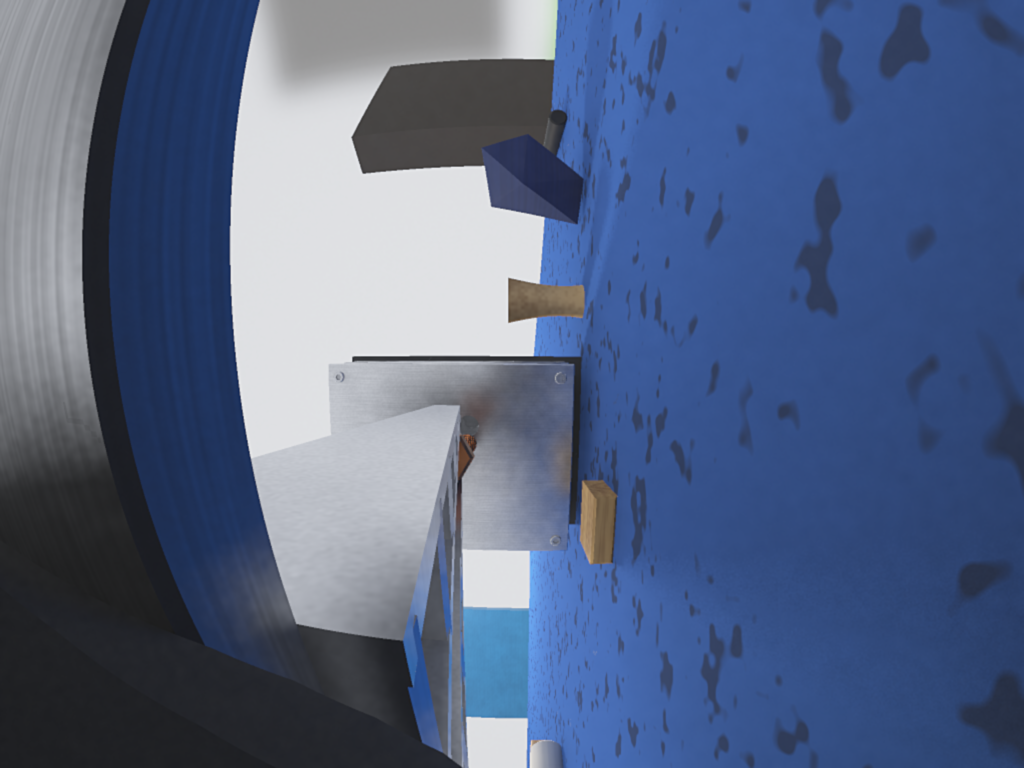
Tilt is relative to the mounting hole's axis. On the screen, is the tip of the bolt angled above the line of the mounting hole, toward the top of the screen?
No
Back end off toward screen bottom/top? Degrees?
Toward screen top, 8°
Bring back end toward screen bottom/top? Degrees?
Toward screen bottom, 8°
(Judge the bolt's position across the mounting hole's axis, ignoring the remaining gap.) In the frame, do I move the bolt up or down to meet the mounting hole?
up
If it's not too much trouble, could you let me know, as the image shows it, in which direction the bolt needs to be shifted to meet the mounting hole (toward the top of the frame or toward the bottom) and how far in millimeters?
Toward the top of the frame, 7 mm
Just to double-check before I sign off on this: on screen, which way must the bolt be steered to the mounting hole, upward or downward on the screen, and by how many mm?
Upward, 7 mm
